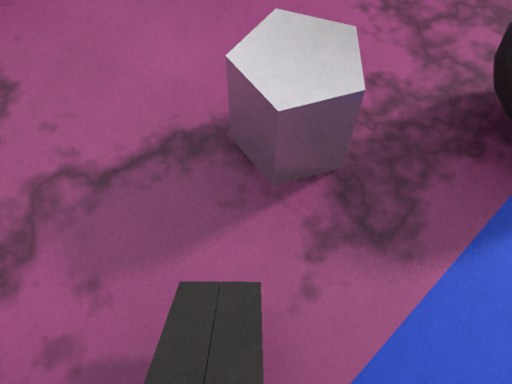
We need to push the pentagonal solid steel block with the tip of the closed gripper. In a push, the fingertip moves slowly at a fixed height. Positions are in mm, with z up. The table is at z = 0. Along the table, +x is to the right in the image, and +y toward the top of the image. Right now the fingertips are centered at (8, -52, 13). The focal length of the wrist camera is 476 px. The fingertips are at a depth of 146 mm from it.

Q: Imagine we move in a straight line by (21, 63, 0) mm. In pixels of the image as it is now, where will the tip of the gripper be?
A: (283, 144)

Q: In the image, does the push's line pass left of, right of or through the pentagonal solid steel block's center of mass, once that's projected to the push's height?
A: Through it

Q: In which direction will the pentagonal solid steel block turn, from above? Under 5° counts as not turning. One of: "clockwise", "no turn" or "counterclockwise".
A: no turn

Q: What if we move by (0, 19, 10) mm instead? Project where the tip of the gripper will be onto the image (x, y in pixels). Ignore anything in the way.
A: (221, 241)

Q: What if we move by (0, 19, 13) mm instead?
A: (220, 238)
